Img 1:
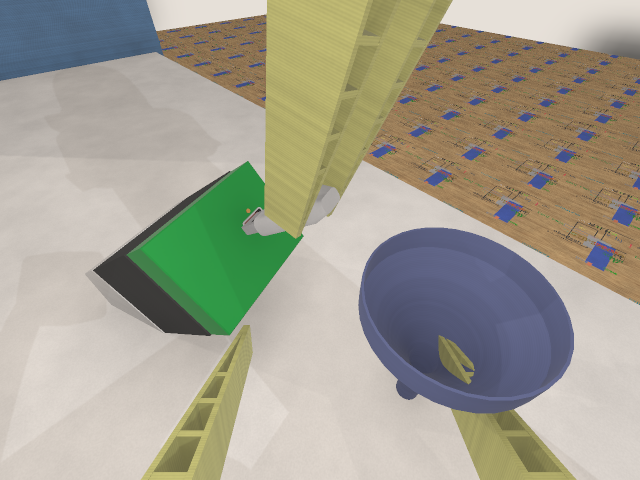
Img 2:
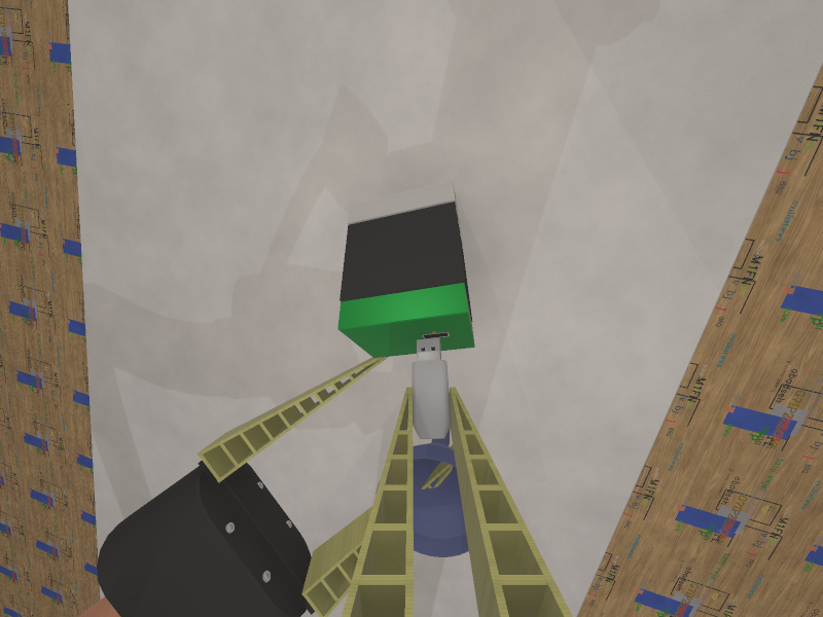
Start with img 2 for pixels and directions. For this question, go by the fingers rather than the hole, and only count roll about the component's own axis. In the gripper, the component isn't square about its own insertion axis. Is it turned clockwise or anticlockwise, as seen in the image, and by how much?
anticlockwise, 13.8°
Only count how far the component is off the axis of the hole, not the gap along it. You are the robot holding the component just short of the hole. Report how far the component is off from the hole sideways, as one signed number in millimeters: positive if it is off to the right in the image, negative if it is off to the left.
-4.0 mm
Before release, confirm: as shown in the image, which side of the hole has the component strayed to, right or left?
Left
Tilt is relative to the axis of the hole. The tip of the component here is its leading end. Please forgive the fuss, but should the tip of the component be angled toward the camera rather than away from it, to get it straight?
No
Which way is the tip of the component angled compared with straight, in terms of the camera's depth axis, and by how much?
Toward the camera, 2.1°
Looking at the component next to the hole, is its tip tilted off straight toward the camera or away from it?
Its tip is tilted off toward the camera.
